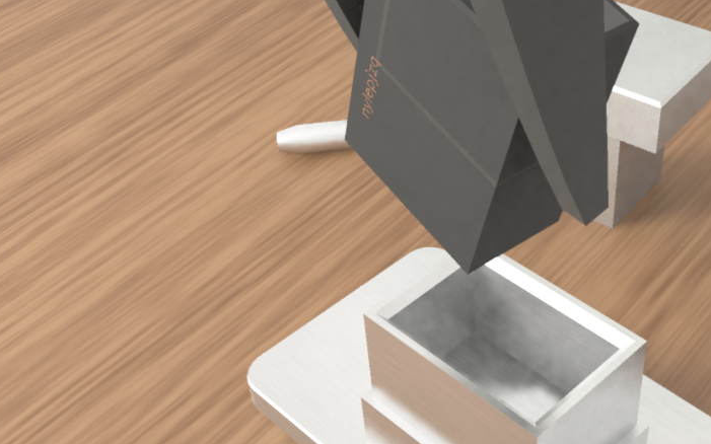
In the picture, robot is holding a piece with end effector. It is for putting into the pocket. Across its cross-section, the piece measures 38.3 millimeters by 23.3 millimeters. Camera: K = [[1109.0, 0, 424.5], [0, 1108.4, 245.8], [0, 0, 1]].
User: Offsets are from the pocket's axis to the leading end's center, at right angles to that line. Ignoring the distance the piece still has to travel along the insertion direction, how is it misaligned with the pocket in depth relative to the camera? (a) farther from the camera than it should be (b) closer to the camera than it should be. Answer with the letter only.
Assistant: a

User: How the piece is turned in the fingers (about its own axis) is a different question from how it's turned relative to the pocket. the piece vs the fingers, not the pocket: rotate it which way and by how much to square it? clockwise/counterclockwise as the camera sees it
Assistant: clockwise, 3°

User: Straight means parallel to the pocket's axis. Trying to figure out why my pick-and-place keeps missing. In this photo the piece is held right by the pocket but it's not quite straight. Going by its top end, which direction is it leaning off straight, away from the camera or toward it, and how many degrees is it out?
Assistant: Toward the camera, 12°

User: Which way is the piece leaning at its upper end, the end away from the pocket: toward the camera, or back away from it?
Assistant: Toward the camera

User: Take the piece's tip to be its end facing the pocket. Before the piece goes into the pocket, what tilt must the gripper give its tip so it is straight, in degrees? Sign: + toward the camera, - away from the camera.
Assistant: +12°

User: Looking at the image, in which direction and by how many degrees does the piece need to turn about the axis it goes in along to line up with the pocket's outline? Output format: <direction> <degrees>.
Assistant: counterclockwise 5

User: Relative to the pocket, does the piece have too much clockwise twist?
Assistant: Yes.

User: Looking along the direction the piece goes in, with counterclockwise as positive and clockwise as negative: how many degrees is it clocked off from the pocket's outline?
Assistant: -5°

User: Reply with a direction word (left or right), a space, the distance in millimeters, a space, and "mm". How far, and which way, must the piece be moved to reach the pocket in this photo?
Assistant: right 9.9 mm

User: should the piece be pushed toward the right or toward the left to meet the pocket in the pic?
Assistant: toward the right

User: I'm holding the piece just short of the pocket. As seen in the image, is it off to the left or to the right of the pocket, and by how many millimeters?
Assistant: To the left, 9.9 mm

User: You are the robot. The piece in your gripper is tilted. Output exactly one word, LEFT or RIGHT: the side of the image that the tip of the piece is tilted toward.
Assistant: LEFT

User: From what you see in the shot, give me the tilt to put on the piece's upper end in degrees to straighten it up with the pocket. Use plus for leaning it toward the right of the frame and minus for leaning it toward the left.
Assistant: -12°
